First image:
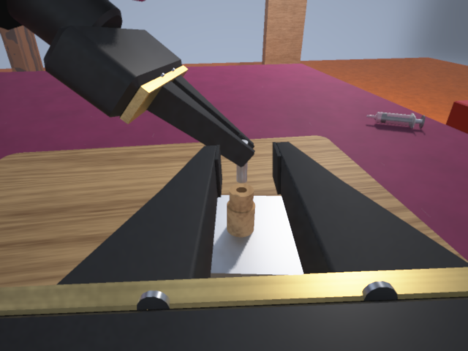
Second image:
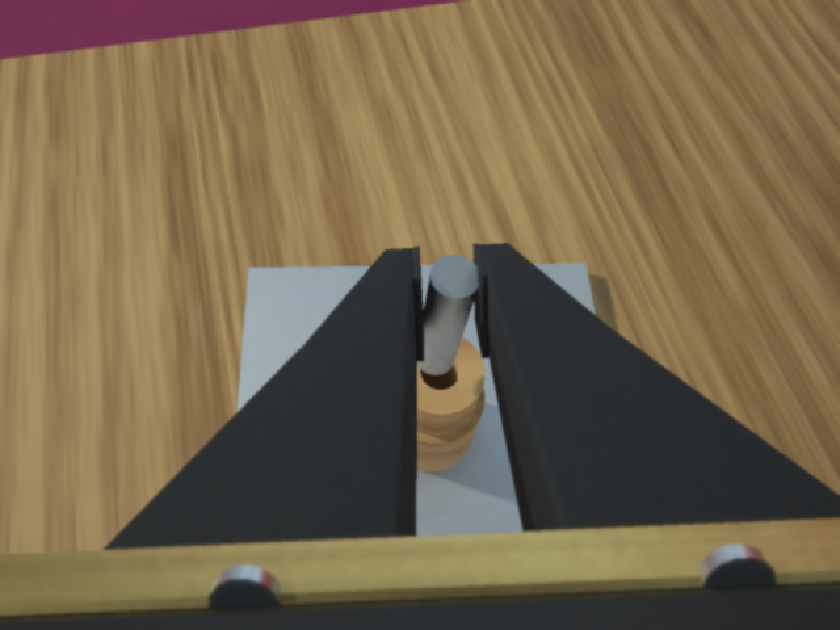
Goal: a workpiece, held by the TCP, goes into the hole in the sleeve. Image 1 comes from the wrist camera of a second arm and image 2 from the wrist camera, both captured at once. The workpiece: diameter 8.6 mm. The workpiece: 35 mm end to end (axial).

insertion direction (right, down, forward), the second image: [-0.05, 0.47, 0.88]
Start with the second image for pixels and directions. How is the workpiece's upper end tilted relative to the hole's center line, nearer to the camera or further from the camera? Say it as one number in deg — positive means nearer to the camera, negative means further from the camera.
0
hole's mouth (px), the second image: [439, 371]
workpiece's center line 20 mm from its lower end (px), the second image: [445, 314]
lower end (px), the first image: [241, 180]
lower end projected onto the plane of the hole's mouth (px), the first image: [241, 188]
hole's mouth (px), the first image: [241, 189]
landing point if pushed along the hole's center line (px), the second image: [432, 371]
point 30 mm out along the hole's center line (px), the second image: [452, 308]
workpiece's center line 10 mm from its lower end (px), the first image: [241, 169]
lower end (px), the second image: [435, 356]
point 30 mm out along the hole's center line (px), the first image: [242, 157]
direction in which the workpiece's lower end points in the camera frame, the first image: [0.00, 0.86, 0.52]
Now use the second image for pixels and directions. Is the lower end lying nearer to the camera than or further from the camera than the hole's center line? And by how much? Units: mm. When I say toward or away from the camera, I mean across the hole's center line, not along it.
0 mm
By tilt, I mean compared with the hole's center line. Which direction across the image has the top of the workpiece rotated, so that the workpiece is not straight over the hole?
Right
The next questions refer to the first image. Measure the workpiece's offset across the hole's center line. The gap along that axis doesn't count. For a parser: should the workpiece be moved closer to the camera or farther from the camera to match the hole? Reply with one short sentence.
It should be moved closer to the camera.
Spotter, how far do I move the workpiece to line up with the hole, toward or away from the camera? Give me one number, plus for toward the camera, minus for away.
+2 mm
